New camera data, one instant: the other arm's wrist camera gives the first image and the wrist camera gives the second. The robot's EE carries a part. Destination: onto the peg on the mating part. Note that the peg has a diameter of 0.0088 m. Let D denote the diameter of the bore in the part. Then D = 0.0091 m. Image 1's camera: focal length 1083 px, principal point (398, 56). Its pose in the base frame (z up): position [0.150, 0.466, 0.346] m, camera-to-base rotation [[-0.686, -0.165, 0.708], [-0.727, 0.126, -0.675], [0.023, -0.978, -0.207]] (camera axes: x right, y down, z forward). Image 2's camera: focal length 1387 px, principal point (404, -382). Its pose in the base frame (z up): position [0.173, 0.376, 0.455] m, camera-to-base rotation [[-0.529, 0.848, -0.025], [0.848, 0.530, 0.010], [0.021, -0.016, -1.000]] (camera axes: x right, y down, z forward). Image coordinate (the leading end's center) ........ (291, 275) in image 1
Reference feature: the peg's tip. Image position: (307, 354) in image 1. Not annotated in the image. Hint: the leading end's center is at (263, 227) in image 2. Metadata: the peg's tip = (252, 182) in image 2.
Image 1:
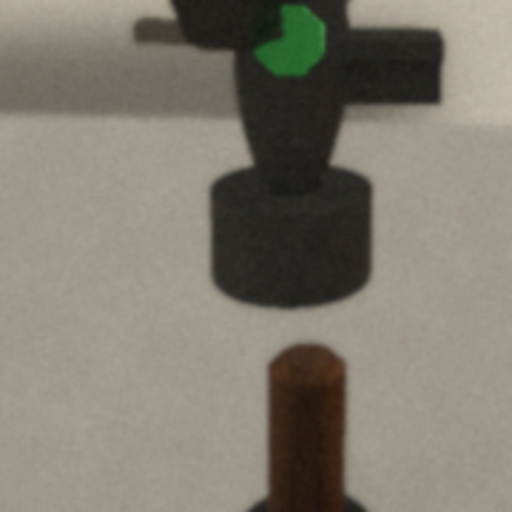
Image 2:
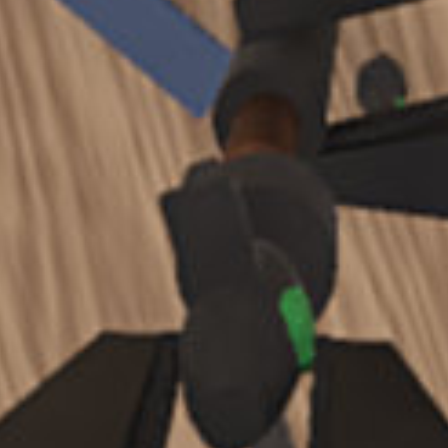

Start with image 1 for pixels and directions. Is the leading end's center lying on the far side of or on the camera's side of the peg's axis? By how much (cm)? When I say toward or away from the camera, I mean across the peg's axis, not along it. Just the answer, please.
0.17 cm to the camera's side

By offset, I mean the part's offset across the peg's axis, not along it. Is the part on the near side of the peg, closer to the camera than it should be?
Yes

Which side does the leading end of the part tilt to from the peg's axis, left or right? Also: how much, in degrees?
0.2° right

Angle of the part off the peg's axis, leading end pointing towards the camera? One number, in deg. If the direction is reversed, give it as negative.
-1.4

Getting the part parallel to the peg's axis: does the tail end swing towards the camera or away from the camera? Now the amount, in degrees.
1.4° away
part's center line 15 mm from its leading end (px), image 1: (291, 139)
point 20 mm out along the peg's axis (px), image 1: (308, 179)
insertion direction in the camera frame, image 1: [-0.02, 0.98, 0.19]
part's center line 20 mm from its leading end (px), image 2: (248, 315)
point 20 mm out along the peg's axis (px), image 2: (233, 258)
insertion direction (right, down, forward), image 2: [-0.01, 0.01, 1.00]
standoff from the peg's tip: 0.99 cm
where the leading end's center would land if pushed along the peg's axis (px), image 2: (271, 191)
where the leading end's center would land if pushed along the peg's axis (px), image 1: (291, 362)

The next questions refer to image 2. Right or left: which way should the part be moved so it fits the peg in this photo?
left

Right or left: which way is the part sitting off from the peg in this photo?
right
